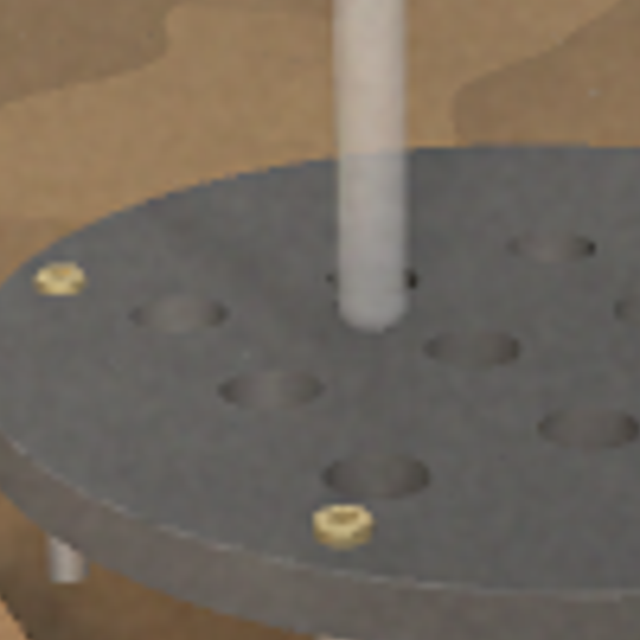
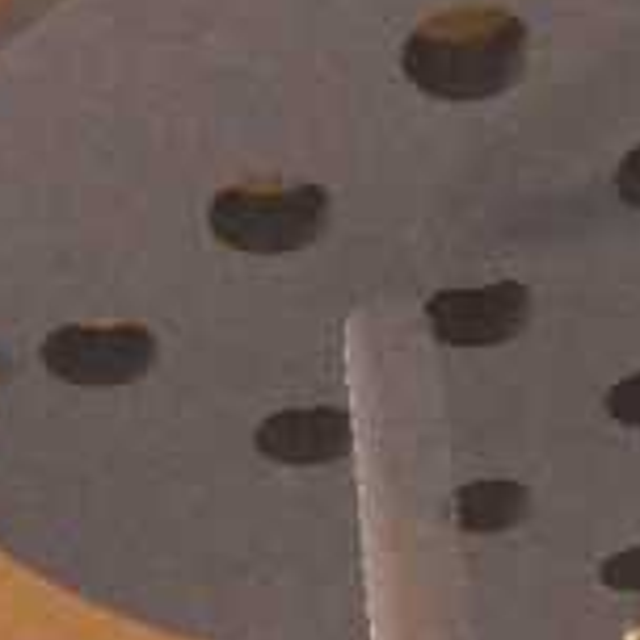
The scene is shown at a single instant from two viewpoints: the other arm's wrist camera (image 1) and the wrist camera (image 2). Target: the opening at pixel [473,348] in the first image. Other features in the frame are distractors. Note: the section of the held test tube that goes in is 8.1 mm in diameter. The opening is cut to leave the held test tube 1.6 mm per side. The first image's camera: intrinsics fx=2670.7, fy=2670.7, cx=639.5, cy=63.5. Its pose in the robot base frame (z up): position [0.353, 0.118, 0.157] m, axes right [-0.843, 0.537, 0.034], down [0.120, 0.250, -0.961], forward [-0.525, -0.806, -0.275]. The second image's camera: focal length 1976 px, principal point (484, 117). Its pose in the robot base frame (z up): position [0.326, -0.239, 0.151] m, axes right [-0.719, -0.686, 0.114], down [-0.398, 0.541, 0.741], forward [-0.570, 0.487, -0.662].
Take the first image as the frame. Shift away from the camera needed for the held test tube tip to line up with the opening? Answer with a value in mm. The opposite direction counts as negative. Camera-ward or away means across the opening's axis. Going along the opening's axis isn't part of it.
6
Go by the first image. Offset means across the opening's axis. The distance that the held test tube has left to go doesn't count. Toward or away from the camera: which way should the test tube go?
Away from the camera
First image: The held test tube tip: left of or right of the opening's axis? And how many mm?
left, 12 mm
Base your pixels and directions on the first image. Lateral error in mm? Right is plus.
-12 mm
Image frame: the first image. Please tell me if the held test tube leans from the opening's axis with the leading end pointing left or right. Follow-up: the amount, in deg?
right, 0.8°
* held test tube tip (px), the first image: (372, 330)
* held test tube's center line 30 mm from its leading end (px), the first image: (370, 77)
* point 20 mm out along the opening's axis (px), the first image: (476, 186)
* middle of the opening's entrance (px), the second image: (480, 313)
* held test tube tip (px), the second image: (385, 302)
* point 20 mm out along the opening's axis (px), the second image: (505, 491)
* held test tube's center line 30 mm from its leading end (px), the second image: (417, 593)
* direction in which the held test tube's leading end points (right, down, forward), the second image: [-0.12, -0.73, 0.67]
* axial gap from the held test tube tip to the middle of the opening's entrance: 5 mm
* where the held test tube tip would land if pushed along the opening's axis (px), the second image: (381, 263)
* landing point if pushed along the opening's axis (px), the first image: (372, 367)
